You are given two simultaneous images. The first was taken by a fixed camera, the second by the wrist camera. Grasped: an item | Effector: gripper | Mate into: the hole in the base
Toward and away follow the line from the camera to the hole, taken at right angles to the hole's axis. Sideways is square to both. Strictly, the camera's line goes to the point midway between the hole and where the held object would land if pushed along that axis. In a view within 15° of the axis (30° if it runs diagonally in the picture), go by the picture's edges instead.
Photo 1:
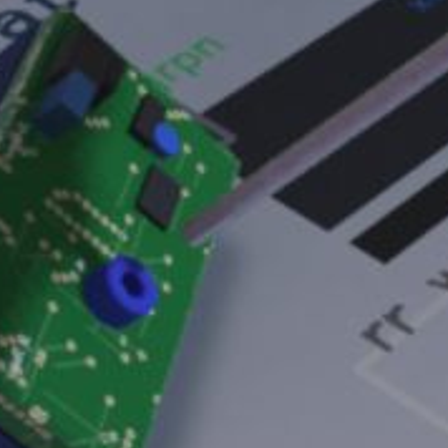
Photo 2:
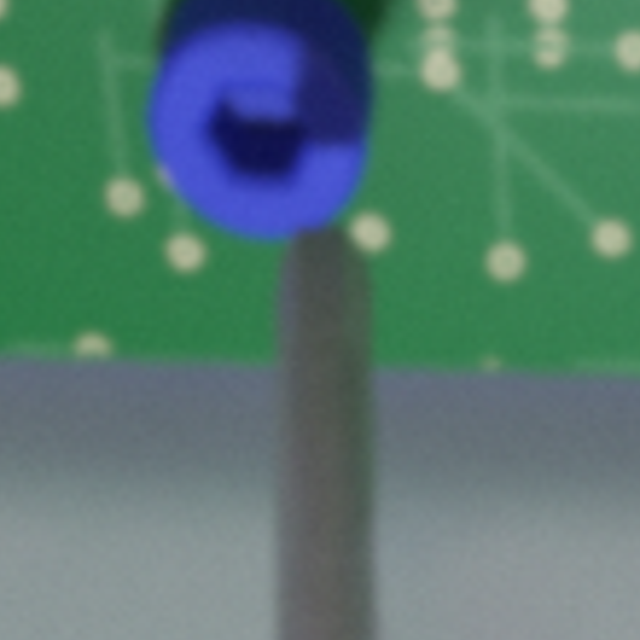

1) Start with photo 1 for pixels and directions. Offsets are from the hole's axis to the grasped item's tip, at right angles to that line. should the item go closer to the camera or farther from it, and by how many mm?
closer to the camera, 4 mm
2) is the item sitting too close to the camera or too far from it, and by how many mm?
too far from the camera, 4 mm
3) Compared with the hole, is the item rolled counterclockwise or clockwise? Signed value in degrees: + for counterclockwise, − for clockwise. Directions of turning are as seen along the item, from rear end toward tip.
+1.8
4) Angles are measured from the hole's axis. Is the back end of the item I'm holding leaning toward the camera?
No.
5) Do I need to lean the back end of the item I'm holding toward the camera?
Yes.
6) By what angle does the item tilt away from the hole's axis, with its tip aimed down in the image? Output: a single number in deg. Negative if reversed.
+2.4
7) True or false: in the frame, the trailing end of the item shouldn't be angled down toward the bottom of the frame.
False
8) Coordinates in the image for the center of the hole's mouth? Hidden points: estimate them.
[134, 283]
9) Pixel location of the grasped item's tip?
[188, 236]
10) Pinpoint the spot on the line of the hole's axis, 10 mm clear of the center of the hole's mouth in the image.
[179, 254]
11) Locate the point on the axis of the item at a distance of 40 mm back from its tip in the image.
[390, 92]
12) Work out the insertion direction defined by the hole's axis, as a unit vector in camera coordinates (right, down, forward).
[-0.73, 0.42, 0.54]
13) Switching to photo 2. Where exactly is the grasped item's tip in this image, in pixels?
[324, 261]
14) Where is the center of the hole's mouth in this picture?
[256, 136]
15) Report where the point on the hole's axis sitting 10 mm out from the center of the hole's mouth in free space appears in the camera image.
[232, 248]
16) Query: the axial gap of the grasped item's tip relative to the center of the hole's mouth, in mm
10 mm
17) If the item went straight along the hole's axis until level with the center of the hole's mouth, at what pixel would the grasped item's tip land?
[346, 144]
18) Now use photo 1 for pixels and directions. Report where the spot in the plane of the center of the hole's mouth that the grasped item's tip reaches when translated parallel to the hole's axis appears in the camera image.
[142, 266]
